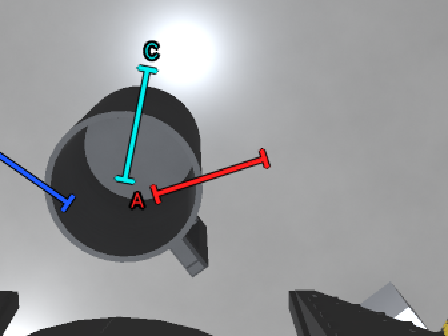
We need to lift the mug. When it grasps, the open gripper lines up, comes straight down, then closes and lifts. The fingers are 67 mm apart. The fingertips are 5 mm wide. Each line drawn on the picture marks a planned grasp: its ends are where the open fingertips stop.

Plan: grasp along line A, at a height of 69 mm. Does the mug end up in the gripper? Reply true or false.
true
